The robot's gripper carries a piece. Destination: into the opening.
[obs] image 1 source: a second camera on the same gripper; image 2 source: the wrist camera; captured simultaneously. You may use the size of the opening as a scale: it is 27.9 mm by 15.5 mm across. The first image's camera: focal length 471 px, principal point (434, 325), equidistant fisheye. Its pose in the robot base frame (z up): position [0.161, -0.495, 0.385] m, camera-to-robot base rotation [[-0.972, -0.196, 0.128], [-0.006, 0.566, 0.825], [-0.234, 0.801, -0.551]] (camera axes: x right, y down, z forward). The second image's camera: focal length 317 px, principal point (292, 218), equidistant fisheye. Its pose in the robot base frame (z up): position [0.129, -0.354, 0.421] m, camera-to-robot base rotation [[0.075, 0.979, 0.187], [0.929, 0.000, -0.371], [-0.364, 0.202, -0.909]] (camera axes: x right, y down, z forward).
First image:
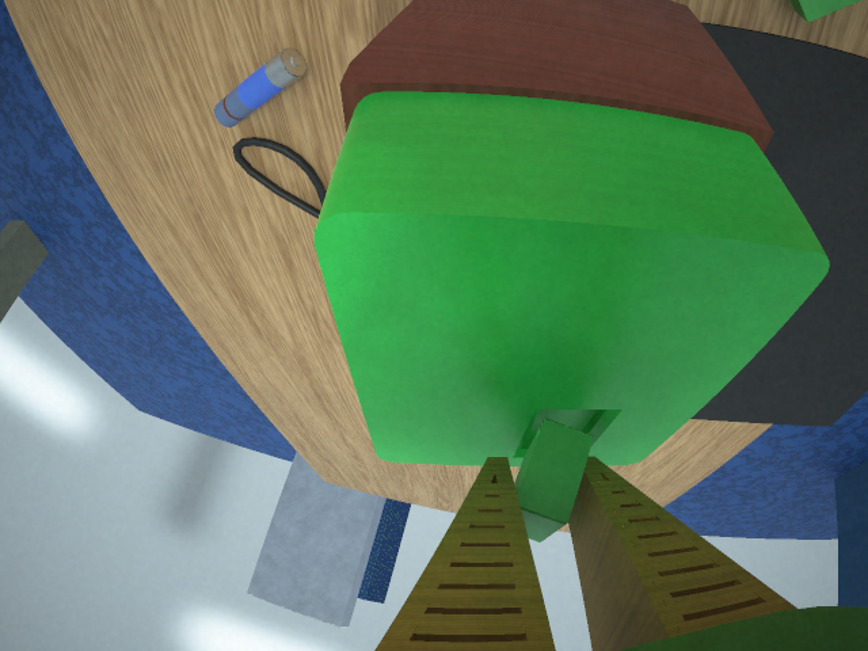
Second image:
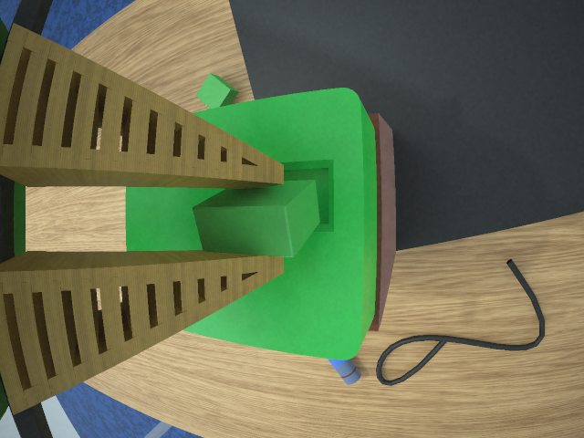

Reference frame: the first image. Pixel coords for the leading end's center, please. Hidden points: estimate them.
(556, 445)
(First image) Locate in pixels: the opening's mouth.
(562, 436)
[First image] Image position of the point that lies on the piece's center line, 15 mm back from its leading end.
(537, 502)
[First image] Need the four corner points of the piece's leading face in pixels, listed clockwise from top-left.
(544, 416), (594, 434), (566, 468), (525, 453)
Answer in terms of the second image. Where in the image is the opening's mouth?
(278, 196)
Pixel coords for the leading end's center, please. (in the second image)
(276, 201)
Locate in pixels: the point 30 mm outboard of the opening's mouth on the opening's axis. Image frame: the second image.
(217, 188)
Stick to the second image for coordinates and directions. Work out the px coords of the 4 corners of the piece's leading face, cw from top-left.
(235, 183), (315, 179), (320, 221), (242, 220)
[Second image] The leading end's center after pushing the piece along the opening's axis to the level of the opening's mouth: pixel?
(279, 201)
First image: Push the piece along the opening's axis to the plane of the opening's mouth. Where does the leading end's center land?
(556, 437)
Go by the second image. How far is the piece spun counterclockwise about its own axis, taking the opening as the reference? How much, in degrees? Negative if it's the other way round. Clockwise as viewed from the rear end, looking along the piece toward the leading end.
0.0
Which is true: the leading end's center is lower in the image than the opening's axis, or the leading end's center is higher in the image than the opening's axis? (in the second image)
lower
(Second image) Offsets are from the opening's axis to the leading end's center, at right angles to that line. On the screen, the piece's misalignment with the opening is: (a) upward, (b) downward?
(b) downward
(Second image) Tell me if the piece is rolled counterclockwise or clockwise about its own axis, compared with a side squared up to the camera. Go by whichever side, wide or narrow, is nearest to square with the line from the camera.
clockwise
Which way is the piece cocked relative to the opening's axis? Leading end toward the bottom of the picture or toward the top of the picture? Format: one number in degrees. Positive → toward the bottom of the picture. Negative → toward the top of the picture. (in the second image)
-20.7
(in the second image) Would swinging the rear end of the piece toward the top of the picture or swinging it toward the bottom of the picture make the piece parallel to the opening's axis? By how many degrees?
up, 20.7°
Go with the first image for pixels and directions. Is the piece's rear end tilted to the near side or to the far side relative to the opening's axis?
near side
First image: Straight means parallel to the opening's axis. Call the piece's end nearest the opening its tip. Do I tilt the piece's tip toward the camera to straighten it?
Yes.
